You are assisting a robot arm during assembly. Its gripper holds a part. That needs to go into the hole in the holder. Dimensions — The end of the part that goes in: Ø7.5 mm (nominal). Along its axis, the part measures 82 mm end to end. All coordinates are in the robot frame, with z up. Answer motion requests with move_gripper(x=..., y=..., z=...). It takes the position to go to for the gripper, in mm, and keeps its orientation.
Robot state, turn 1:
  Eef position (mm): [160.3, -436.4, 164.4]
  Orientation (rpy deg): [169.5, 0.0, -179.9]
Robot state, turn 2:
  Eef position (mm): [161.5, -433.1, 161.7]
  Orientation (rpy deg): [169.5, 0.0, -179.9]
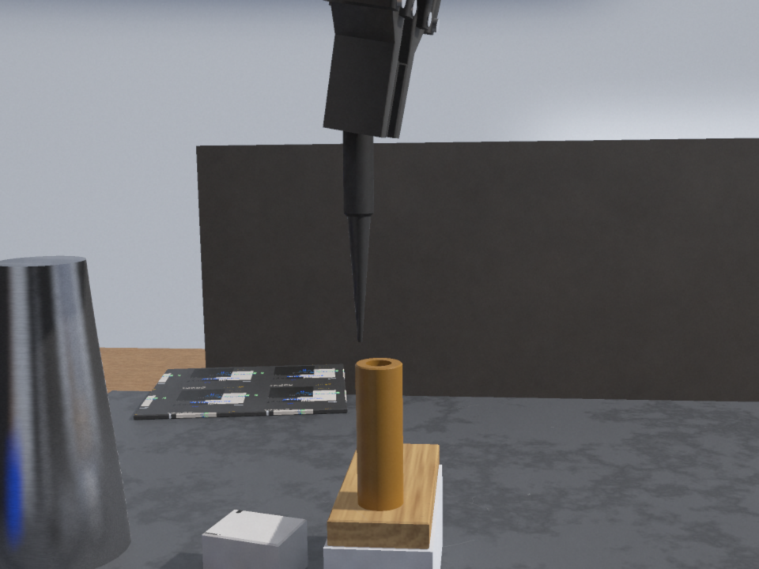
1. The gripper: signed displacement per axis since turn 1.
[1.2, 3.3, -2.7]
